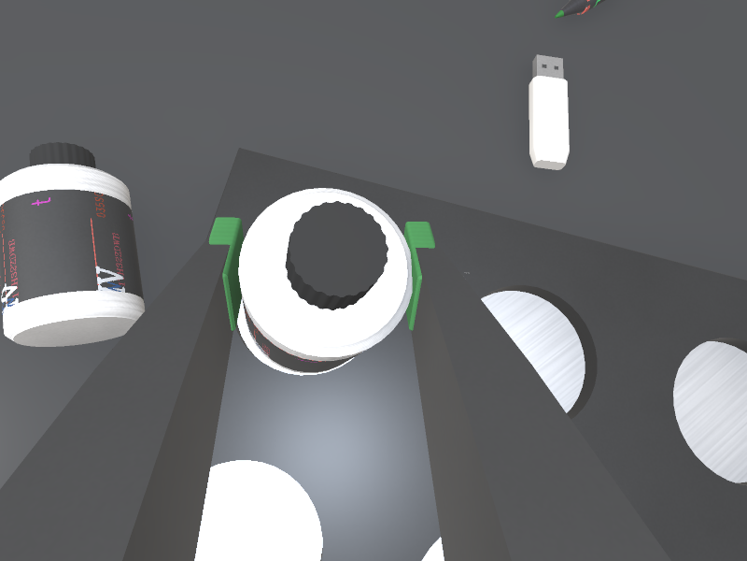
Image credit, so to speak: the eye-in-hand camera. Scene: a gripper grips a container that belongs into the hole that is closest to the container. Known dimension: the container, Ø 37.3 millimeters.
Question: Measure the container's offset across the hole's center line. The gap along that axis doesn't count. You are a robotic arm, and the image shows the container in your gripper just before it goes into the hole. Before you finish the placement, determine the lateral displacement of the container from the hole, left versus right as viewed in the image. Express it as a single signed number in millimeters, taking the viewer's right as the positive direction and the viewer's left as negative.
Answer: +0.9 mm
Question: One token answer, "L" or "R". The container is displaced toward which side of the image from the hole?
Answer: R
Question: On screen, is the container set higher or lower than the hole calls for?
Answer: lower
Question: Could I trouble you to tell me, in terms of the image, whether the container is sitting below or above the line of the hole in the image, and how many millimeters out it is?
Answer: Below, 4.9 mm
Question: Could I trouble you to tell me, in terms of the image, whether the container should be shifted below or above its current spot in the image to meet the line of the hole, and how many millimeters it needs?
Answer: Above, 4.9 mm
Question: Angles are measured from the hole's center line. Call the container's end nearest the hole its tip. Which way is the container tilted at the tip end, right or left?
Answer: Left
